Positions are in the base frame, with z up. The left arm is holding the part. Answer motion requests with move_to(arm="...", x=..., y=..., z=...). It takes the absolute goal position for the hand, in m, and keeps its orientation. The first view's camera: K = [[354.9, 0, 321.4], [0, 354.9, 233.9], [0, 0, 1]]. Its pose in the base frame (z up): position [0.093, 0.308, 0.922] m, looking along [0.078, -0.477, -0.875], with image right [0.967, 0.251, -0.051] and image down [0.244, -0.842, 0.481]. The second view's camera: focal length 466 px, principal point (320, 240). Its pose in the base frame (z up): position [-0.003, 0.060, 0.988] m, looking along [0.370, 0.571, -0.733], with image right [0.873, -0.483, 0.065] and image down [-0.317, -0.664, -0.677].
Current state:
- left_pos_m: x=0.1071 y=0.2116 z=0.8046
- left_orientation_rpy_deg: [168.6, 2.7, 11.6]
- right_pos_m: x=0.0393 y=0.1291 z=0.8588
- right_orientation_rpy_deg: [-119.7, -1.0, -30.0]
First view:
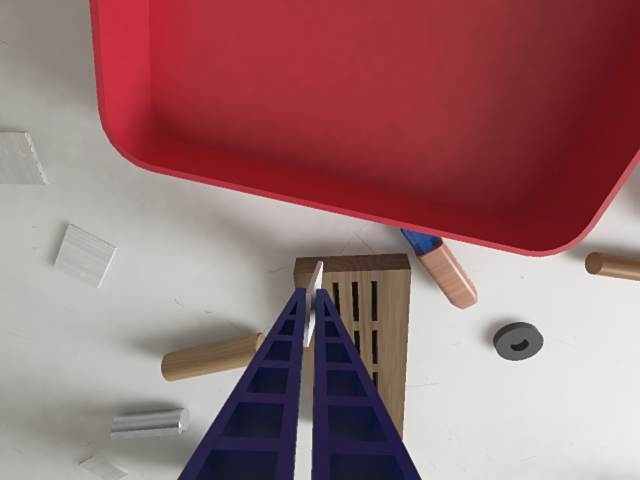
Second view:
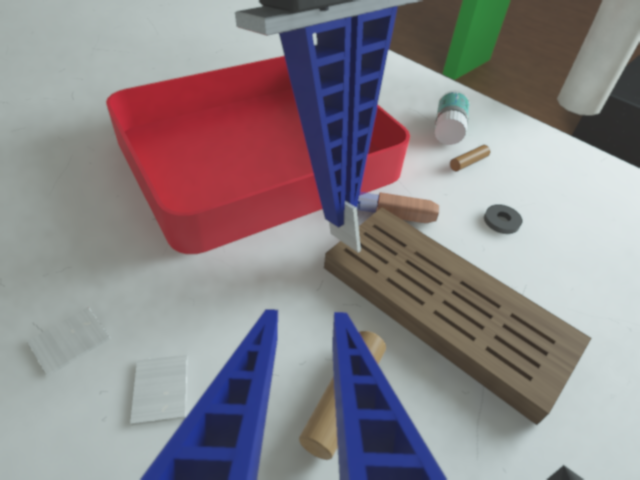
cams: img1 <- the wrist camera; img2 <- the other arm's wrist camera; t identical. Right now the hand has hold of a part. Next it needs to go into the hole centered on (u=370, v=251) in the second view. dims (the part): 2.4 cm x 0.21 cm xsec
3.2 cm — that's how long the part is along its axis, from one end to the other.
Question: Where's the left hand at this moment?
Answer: x=0.1071 y=0.2116 z=0.8046
